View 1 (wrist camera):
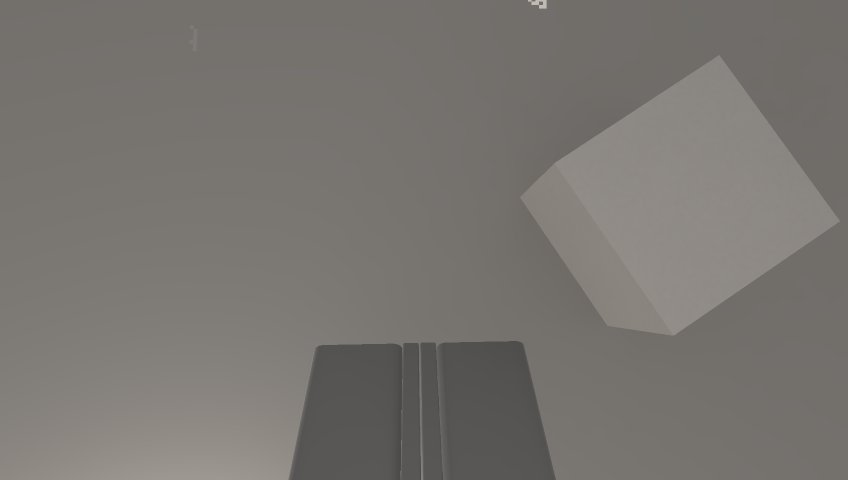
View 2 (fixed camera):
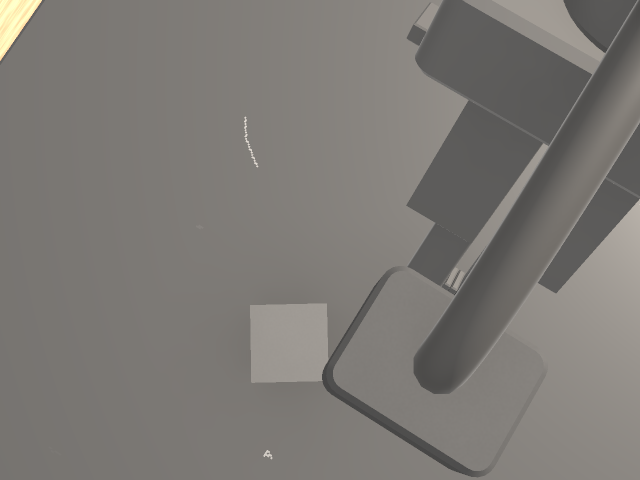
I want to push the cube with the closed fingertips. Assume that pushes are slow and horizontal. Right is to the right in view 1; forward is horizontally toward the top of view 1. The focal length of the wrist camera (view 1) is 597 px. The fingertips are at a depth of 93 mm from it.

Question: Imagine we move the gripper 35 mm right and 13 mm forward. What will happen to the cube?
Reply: It slides, and turns counterclockwise by about 45° (seen from above).
